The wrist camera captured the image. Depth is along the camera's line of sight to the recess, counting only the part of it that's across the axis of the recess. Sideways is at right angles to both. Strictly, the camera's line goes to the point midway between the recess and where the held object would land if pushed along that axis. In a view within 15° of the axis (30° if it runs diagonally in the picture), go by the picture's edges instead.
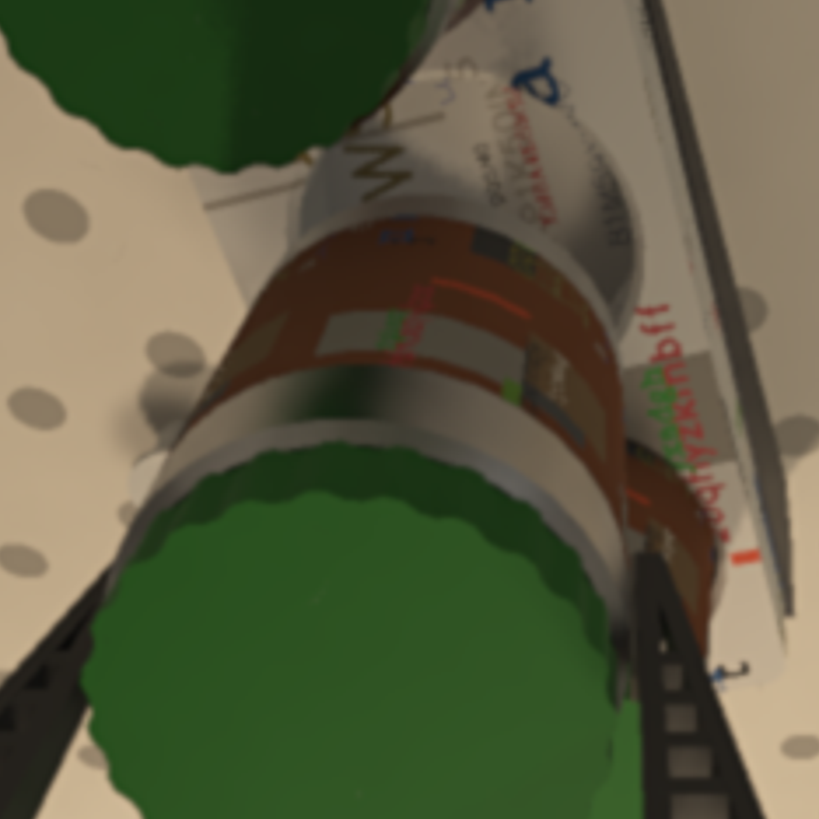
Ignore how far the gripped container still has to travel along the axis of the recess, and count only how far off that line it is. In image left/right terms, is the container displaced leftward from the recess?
No
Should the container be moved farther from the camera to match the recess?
No
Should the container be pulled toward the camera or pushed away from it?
pulled
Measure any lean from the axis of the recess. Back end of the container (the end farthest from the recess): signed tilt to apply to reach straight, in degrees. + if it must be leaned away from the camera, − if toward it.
4°
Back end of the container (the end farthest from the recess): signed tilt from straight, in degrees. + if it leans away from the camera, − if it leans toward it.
-4°
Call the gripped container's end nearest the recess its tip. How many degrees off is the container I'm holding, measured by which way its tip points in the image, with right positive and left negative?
-3°
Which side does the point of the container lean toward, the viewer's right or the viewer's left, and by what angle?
The viewer's left, 3°
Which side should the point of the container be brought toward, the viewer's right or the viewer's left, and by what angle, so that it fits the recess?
The viewer's right, 3°
